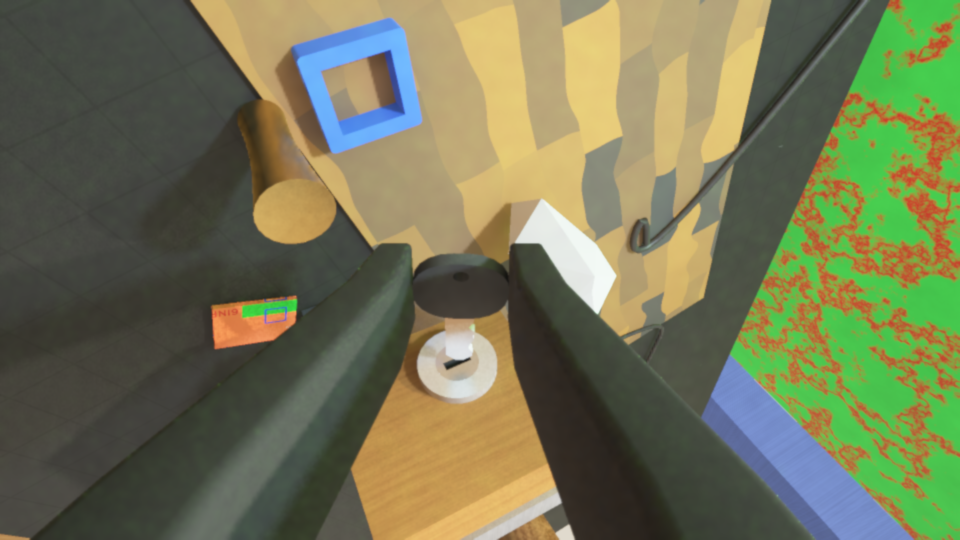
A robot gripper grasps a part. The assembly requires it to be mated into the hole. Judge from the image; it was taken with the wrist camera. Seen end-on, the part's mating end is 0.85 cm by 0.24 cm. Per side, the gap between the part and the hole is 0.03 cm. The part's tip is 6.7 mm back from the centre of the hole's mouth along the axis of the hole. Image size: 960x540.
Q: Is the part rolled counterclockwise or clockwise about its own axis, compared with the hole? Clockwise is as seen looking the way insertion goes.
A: clockwise

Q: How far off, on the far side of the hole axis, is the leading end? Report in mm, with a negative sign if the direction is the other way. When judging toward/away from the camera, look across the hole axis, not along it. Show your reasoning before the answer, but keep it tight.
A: Leading end at (459, 356), hole at (457, 361)
Gap along the axis ≈ 6.7 mm
Pushed straight in, it lands at (460, 367)
Its miss has a component of 5.7 px to the near side
Scale that way ≈ 2.62 px/mm
Offset = 5.7 / 2.62 = 2.2 mm
Final answer: -2.2

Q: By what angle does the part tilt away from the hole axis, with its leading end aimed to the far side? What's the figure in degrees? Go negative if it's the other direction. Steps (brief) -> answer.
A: If it were straight, the part would be seen about 32° from end-on
It's seen about 27° from end-on
Its rear end leans 32 - 27 = 5° to the near side, so its leading end points to the far side
Final answer: 5

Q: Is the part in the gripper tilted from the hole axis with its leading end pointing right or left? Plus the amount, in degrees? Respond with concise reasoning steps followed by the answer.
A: Leading end at (459, 356)
30 mm back along its center line: (460, 304)
If it were straight, that would be at (456, 296)
The difference has a component of 4.0 px right
At about 3.69 px/mm, that's 4.0 / 3.69 = 1.1 mm
Its rear end leans asin(1.1 / 30) = 2° that way, so its leading end points left
Final answer: 2° left
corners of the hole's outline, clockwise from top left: (442, 363), (467, 352), (471, 359), (446, 370)
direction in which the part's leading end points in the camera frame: [-0.04, 0.60, 0.80]
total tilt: 6°
